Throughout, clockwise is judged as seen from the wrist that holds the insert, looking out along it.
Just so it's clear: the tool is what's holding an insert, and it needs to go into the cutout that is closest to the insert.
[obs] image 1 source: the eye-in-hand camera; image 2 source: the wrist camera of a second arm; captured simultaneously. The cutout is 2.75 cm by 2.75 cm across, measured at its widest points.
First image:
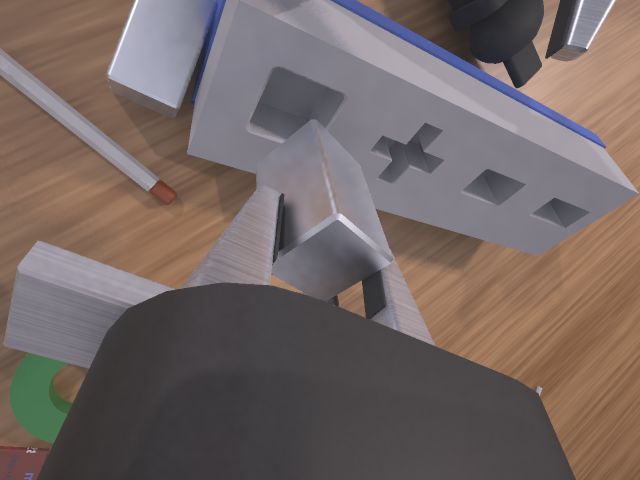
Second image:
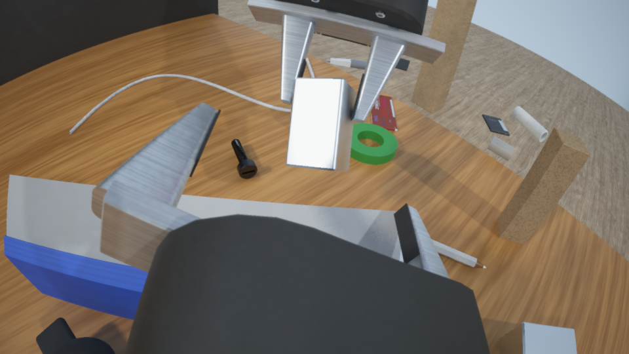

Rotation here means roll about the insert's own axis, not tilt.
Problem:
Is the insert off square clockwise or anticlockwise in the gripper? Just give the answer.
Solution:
Clockwise
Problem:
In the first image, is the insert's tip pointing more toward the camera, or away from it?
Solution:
Away
